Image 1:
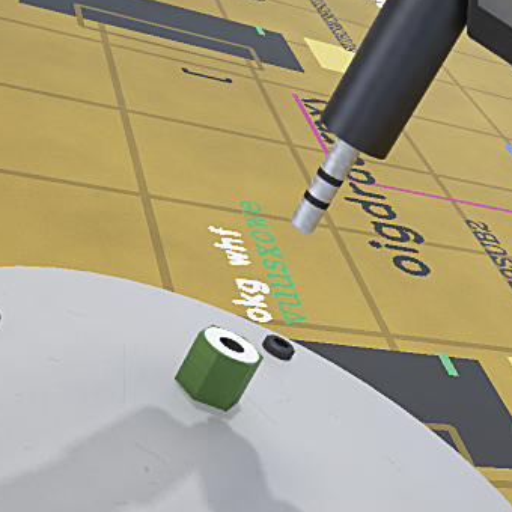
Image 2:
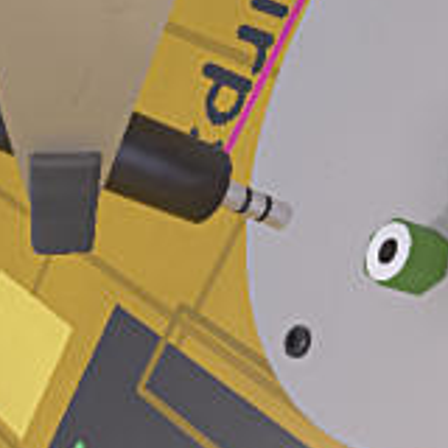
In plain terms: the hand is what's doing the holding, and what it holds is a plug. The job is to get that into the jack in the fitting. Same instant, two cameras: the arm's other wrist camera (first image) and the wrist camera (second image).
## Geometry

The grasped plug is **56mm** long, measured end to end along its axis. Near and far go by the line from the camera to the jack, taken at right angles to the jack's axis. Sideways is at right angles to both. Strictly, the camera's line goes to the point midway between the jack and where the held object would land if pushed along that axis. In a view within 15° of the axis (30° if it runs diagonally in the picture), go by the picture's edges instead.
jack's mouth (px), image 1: (231, 345)
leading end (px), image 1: (299, 228)
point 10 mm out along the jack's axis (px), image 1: (265, 285)
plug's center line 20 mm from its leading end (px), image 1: (377, 95)
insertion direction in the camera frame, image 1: [-0.52, 0.79, 0.33]
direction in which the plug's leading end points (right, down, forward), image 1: [-0.53, 0.75, 0.39]
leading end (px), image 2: (285, 217)
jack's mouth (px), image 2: (387, 251)
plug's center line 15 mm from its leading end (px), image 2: (200, 183)
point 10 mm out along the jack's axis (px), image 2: (336, 236)
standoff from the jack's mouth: 19.3 mm
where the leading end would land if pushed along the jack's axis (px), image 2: (388, 248)
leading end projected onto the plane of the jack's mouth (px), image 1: (233, 347)

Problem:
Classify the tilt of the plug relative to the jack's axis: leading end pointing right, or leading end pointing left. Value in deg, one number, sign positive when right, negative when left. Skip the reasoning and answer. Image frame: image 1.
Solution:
-1

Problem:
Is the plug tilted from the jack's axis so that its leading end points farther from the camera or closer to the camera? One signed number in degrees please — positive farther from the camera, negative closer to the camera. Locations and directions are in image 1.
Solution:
+4
